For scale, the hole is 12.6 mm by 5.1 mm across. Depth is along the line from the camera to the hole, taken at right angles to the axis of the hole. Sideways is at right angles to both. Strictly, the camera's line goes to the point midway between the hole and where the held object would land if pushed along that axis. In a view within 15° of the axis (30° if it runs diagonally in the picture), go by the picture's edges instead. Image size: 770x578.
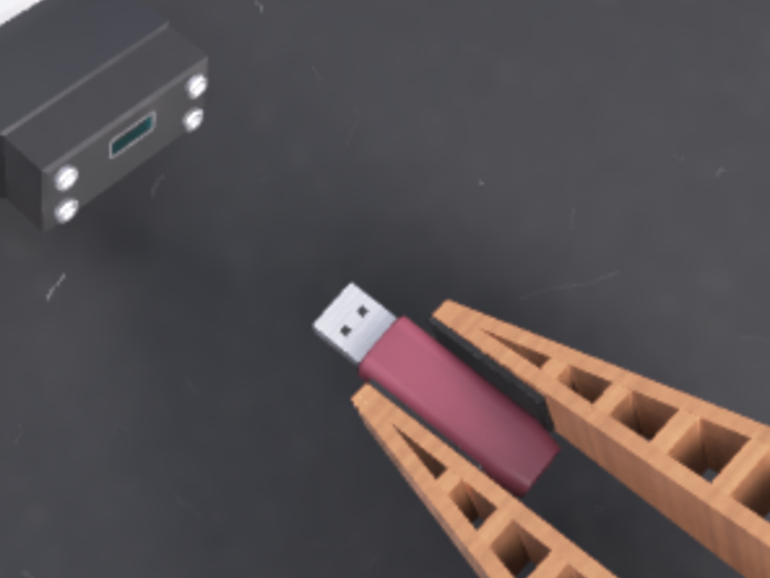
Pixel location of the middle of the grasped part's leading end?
[331, 306]

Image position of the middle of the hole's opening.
[132, 135]

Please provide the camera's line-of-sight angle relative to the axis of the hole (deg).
63

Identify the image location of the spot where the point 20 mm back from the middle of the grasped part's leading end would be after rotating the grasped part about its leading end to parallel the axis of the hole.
[410, 372]

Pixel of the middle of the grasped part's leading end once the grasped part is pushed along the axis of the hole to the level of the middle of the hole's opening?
[123, 132]

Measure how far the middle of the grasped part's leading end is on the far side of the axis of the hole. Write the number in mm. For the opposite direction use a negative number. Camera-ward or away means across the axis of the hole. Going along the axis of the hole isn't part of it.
-4.3

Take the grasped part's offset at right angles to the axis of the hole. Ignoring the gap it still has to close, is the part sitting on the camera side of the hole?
Yes

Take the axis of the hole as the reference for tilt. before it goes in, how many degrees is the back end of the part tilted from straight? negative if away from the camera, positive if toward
-3°

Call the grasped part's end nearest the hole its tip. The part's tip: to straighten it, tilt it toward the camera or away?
Away, by 3°.

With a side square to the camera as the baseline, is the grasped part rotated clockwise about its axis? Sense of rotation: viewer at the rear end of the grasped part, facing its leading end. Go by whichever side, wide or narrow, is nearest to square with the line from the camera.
yes

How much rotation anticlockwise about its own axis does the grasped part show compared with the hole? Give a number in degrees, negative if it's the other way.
18
